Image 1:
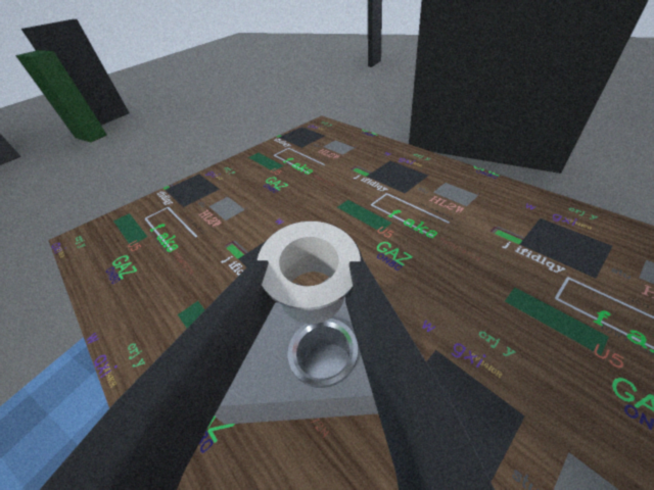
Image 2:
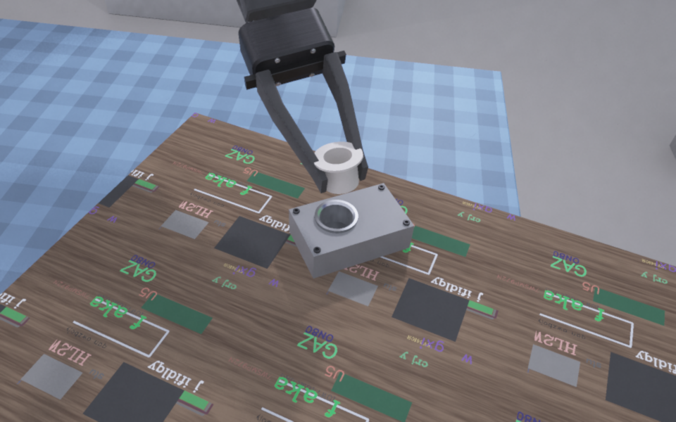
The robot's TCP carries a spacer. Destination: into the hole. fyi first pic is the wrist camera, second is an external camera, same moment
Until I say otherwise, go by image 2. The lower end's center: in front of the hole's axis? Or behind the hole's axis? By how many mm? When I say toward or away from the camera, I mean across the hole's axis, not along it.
in front, 5 mm

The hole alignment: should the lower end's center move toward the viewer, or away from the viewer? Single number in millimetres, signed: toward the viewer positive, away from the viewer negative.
-5

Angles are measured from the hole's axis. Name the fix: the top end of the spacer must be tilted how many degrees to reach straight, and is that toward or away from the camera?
5 degrees toward the camera

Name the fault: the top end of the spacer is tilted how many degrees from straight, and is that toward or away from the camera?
5 degrees away from the camera

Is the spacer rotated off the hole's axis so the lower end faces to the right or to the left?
right

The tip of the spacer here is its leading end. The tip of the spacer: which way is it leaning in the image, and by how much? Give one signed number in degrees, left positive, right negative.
-8°
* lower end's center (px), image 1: (312,293)
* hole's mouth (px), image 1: (322,348)
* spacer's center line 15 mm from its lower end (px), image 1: (310,277)
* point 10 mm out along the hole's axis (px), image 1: (320,340)
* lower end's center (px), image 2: (340,182)
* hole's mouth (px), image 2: (336,214)
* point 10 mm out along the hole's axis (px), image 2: (336,207)
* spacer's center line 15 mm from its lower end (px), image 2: (339,168)
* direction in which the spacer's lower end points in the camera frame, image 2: [0.10, 0.76, 0.64]
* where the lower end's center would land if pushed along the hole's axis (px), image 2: (338,219)
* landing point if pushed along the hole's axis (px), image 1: (323,339)

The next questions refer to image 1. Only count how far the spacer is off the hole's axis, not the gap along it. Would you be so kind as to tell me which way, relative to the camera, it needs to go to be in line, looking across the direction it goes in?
Toward the camera

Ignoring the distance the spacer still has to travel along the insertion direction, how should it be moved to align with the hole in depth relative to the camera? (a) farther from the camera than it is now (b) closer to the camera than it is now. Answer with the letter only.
b
